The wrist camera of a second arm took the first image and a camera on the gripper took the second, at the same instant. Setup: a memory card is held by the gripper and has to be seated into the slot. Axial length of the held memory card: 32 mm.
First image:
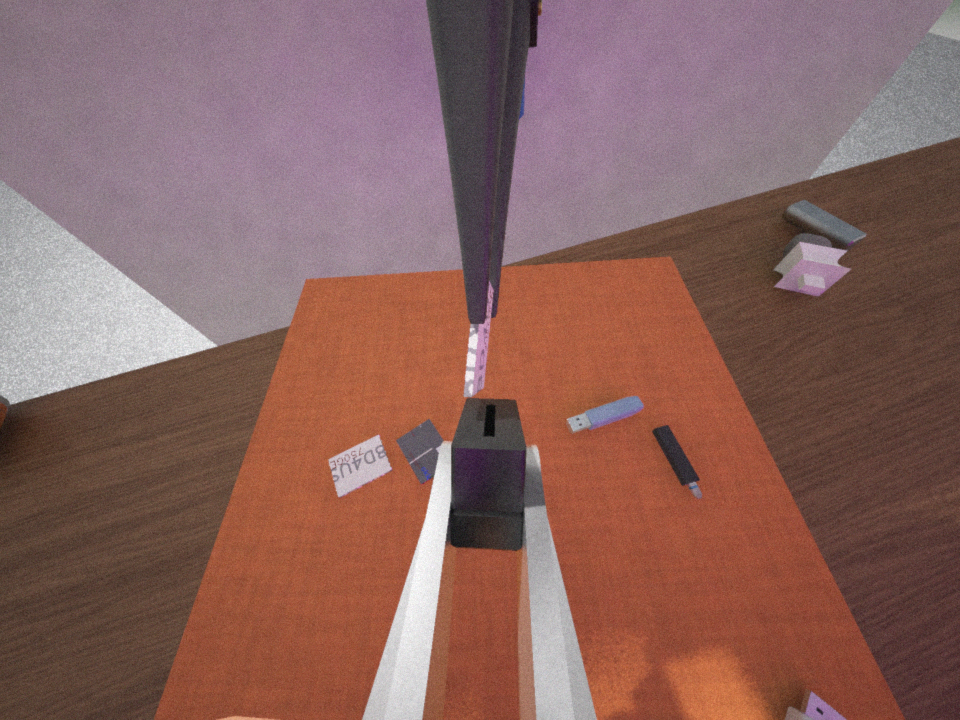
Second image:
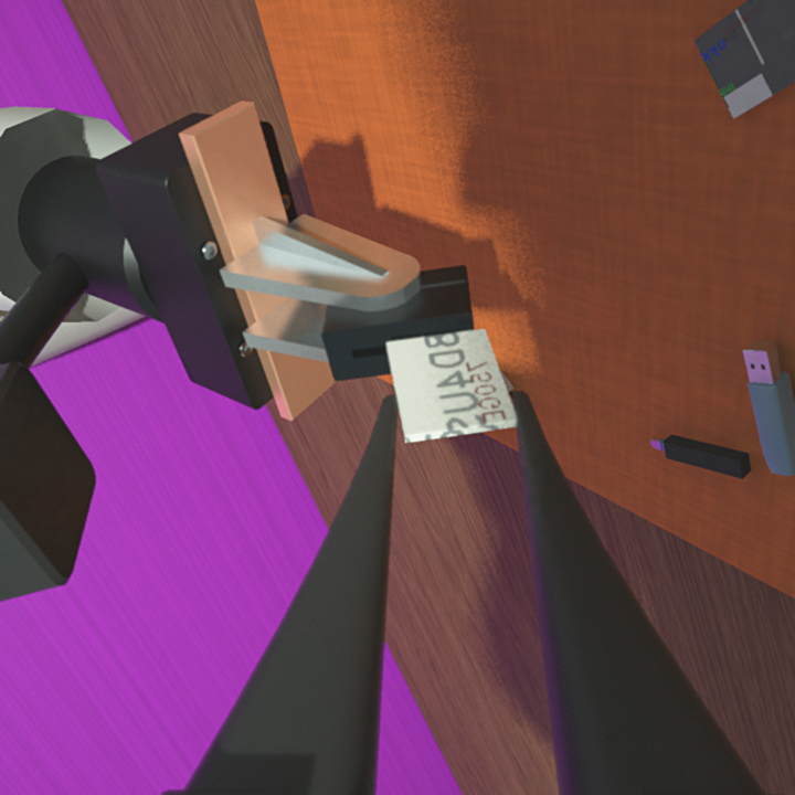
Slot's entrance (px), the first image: (490, 418)
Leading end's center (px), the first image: (474, 392)
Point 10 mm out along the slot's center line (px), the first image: (491, 381)
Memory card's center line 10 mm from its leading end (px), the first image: (478, 357)
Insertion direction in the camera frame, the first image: [-0.02, 0.99, 0.16]
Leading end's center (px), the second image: (435, 338)
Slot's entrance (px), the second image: (400, 348)
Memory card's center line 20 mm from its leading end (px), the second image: (451, 393)
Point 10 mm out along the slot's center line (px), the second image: (400, 372)
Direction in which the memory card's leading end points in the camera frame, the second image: [-0.14, -0.68, 0.72]
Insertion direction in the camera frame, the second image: [0.01, -0.65, 0.76]
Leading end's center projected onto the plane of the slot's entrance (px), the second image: (435, 327)
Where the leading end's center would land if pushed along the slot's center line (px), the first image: (474, 407)
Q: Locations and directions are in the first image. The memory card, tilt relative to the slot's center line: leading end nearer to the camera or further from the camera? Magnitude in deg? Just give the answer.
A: 8° nearer
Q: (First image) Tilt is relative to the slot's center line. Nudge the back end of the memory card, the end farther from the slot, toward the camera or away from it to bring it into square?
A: Toward the camera
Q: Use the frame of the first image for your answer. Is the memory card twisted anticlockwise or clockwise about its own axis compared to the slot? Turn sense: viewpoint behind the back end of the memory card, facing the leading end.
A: Clockwise
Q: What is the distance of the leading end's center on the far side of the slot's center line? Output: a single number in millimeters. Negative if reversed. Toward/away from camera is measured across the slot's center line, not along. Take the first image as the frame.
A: 10
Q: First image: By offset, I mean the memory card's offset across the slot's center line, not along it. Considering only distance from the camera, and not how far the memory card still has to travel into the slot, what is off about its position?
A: It is too far from the camera
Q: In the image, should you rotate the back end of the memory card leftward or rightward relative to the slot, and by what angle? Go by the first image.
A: Leftward, 4°
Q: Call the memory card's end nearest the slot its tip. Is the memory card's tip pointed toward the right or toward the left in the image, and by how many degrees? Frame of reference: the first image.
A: Toward the left, 4°
